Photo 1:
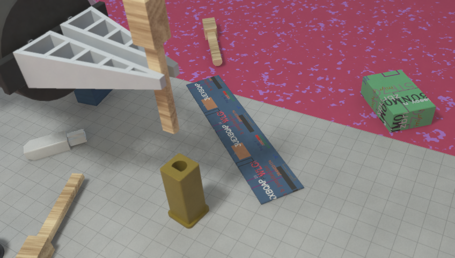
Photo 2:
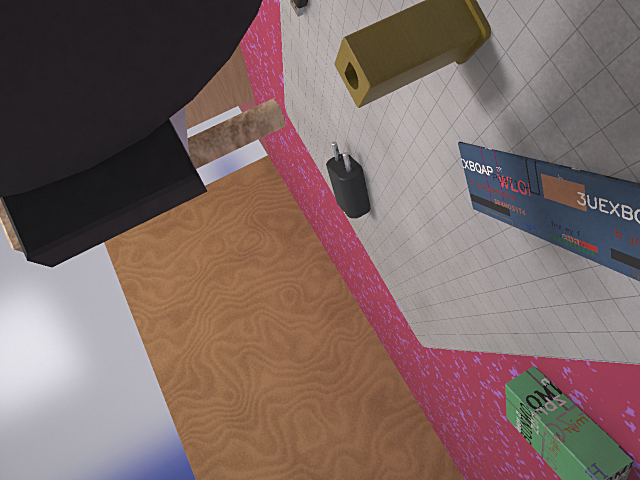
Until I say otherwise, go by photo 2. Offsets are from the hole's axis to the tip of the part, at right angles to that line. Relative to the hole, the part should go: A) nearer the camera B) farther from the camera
B
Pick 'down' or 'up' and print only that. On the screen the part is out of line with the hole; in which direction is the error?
down
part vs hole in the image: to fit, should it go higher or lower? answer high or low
high
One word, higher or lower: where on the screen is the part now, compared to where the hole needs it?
lower
